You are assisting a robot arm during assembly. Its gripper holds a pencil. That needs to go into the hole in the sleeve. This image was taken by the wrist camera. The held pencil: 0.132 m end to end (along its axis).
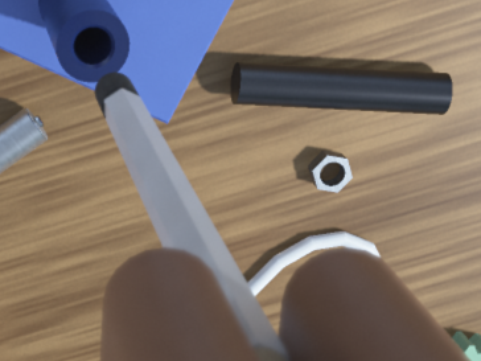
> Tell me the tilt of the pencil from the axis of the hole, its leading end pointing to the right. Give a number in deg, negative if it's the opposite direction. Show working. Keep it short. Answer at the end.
Leading end at (113,89)
50 mm back along its center line: (154,170)
If it were straight, that would be at (154,169)
The difference has a component of 0.3 px to the left
At about 6.46 px/mm, that's 0.3 / 6.46 = 0.0 mm
Its tail end leans asin(0.0 / 50) = 0° that way
Answer: 0
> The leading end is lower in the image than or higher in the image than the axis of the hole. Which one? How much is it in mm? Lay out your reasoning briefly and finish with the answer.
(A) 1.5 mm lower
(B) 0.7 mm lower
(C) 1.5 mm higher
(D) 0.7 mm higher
Leading end at (113,89), hole at (92,46)
Gap along the axis ≈ 34.9 mm
Pushed straight in, it lands at (92,49)
Its miss has a component of 3.1 px toward the bottom of the picture
Scale that way ≈ 4.61 px/mm
Offset = 3.1 / 4.61 = 0.7 mm
Answer: B
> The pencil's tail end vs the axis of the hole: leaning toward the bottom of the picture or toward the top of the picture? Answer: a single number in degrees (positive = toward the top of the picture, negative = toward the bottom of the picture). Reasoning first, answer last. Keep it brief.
Leading end at (113,89)
50 mm back along its center line: (154,170)
If it were straight, that would be at (154,169)
The difference has a component of 0.4 px toward the bottom of the picture
At about 6.19 px/mm, that's 0.4 / 6.19 = 0.1 mm
Its tail end leans asin(0.1 / 50) = 0° that way
Answer: 0
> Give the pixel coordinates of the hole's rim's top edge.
(93,27)
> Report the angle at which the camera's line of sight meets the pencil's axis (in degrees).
16
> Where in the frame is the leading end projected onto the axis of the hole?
(113,86)
